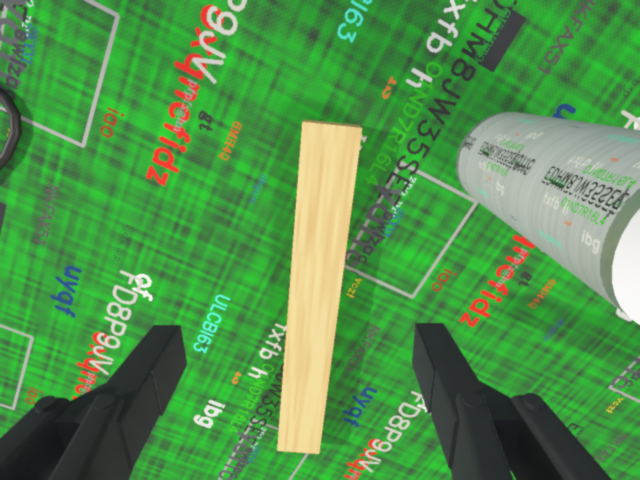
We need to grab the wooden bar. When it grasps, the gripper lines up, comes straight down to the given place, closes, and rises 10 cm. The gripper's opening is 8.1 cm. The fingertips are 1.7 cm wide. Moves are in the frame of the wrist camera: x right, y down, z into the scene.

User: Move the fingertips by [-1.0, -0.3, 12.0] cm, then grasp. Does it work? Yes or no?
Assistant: Yes
